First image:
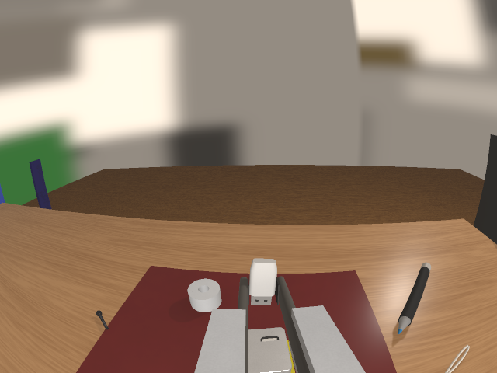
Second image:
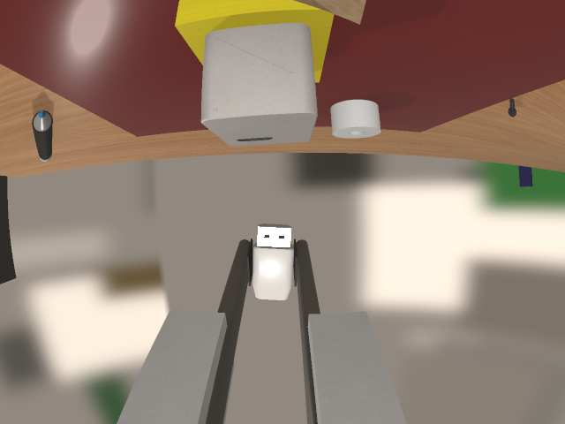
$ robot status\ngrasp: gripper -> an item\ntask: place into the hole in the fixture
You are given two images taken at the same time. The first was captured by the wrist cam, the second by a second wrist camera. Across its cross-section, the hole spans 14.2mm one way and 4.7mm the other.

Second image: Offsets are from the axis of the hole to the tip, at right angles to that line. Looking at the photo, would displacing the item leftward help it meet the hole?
Yes
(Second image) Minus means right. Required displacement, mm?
7 mm
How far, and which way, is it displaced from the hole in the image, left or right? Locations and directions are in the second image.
7 mm right
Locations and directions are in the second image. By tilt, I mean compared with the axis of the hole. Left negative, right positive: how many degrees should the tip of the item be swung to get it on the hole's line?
-5°
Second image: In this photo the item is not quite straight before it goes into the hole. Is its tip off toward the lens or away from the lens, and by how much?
Toward the lens, 11°
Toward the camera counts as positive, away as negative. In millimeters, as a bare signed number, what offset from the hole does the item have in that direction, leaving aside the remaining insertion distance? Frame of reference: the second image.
-6
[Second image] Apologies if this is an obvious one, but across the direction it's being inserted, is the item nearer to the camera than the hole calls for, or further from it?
further
